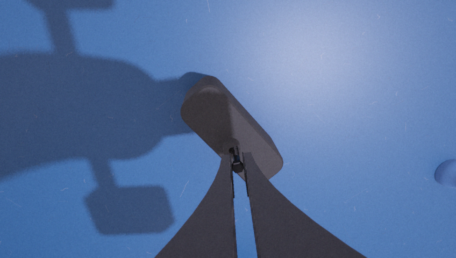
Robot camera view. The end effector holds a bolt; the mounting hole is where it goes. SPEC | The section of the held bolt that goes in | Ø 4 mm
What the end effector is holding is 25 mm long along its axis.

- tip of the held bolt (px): [235, 148]
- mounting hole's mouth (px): [232, 150]
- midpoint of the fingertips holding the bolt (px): [237, 163]
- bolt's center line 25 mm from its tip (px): [237, 168]
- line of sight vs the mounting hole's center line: 25.2°
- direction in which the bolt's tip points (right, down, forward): [-0.02, -0.37, 0.93]
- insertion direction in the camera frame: [-0.06, -0.35, 0.94]
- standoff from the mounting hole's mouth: 5.0 mm
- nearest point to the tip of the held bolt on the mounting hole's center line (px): [232, 154]
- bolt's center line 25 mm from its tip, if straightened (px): [239, 167]
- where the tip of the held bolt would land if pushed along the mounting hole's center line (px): [235, 145]
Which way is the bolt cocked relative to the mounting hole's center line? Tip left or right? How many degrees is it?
right, 2.6°
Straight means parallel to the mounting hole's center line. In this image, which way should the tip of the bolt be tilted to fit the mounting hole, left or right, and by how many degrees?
Left, 2.6 degrees
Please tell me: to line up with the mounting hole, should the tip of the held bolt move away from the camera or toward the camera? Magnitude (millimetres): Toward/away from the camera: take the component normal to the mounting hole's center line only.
away, 3.6 mm
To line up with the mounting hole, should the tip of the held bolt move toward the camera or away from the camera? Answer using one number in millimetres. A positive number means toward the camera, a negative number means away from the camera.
-3.6
